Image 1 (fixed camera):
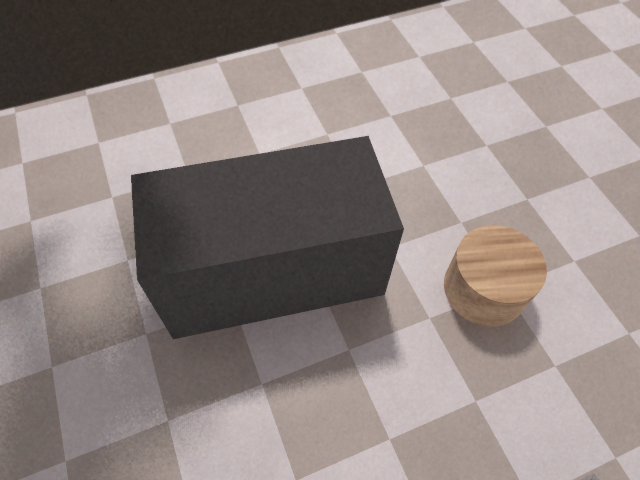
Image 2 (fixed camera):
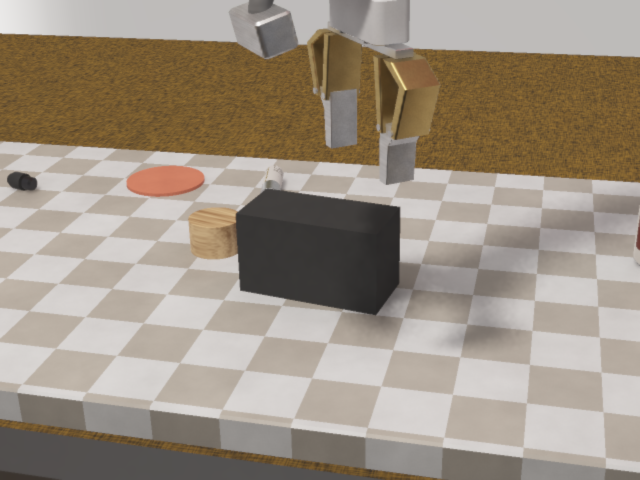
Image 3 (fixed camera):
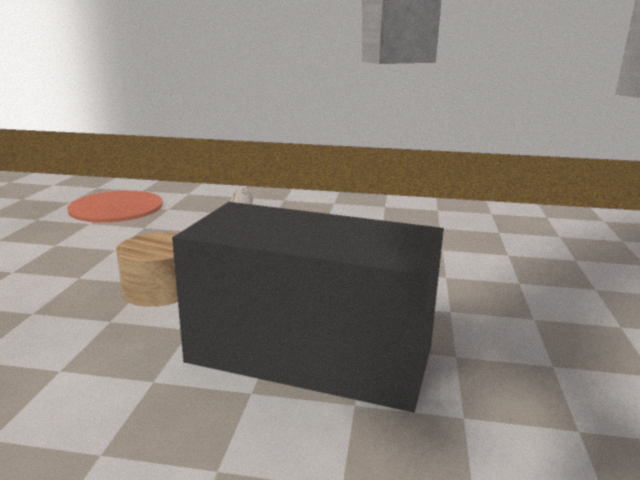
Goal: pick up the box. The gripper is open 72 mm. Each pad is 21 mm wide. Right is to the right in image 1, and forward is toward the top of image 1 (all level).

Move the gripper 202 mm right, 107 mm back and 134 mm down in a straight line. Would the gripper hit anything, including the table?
Yes.
